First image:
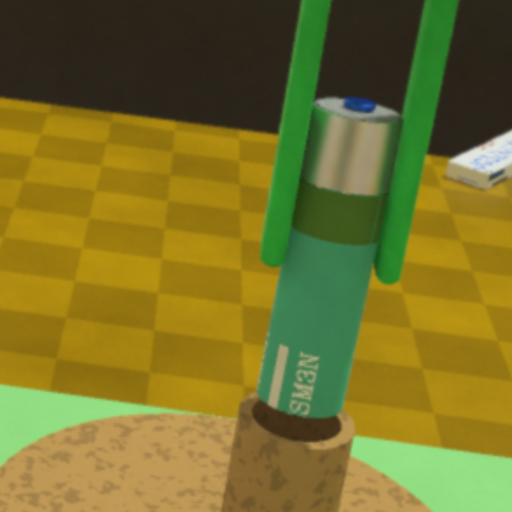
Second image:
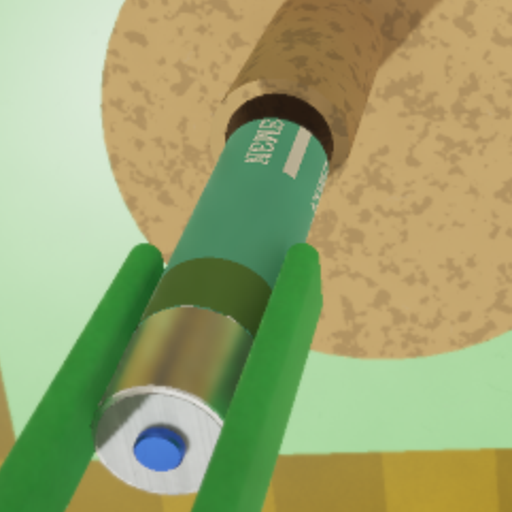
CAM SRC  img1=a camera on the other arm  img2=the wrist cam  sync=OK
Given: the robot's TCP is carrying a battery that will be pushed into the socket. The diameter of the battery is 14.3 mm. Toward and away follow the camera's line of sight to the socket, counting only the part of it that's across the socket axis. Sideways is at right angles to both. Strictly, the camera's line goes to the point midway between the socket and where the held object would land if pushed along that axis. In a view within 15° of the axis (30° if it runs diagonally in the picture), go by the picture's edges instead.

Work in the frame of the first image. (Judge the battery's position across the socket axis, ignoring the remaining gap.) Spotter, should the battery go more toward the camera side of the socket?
Yes
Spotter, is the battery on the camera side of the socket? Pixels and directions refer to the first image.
No
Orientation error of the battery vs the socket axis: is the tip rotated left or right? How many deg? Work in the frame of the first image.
Left, 1°
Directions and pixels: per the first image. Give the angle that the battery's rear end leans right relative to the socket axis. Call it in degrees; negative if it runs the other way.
1
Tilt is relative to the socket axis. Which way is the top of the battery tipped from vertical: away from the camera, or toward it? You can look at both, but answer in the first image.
away
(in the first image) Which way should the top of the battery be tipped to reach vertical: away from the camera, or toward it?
toward
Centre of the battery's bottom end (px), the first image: x=299, y=400
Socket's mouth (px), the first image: x=296, y=418
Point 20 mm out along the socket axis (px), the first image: x=317, y=310
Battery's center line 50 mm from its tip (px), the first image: x=358, y=109
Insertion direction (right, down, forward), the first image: [-0.10, 0.92, 0.37]
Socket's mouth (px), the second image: x=279, y=142
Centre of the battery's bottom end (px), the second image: x=276, y=162
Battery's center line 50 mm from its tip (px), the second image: x=161, y=444
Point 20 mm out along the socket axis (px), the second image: x=245, y=216
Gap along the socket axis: 2 mm
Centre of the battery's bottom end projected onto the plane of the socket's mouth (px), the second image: x=280, y=154
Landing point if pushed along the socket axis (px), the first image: x=296, y=413
